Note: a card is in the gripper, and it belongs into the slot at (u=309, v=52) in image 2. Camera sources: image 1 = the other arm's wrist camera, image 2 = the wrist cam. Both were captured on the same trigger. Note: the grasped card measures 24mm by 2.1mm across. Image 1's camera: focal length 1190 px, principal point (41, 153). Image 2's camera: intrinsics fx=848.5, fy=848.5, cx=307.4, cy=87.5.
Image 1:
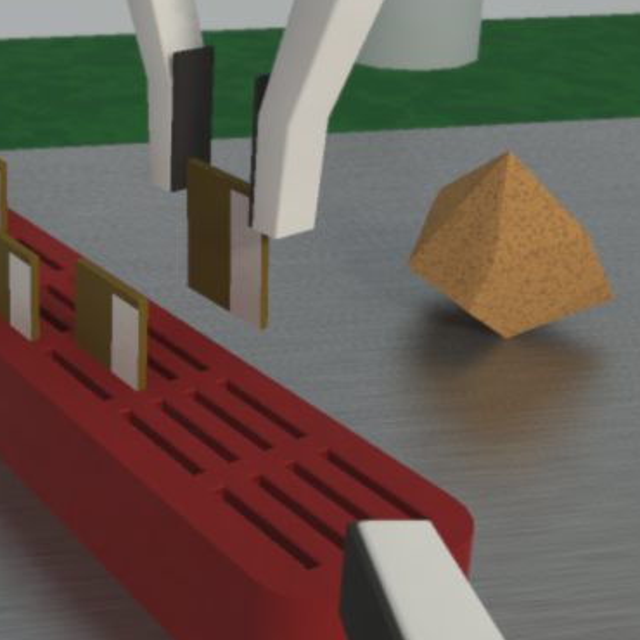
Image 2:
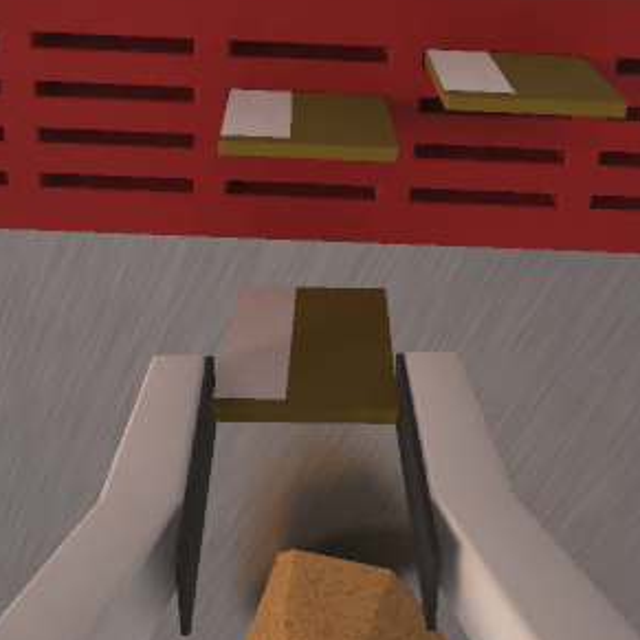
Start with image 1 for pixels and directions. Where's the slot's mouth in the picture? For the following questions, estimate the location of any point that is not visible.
(77, 372)

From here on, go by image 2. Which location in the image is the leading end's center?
(311, 292)

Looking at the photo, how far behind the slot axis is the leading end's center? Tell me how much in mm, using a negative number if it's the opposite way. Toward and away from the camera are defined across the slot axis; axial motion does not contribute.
39.8

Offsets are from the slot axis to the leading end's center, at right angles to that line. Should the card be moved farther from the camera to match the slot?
No

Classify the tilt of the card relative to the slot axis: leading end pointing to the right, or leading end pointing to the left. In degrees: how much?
2 degrees right

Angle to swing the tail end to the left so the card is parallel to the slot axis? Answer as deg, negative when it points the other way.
-2

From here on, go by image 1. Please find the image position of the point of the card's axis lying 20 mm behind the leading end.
(226, 226)

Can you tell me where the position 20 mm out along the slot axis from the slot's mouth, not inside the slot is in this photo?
(77, 282)

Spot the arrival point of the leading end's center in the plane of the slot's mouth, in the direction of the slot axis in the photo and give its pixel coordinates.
(225, 324)

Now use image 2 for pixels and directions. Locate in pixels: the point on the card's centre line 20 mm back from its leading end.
(307, 362)

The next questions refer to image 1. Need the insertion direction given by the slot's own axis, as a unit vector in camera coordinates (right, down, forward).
[0.01, 0.95, 0.31]

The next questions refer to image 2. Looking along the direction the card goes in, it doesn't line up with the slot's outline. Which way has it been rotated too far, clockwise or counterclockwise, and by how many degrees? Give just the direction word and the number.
counterclockwise 3

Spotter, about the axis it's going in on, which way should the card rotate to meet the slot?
Clockwise

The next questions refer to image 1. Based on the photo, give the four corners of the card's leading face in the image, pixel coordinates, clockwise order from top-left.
(188, 287), (195, 285), (267, 328), (260, 331)

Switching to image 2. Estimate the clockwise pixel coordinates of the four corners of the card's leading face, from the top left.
(238, 286), (385, 287), (385, 299), (238, 297)

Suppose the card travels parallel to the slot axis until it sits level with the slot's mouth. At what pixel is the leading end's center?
(311, 278)

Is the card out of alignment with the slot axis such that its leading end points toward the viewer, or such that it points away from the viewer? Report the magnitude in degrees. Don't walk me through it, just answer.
5 degrees away

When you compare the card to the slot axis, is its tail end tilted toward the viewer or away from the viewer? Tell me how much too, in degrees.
5 degrees toward

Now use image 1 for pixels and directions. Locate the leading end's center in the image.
(226, 307)

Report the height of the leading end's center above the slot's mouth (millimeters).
4.1

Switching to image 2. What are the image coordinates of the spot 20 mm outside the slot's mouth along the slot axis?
(311, 99)
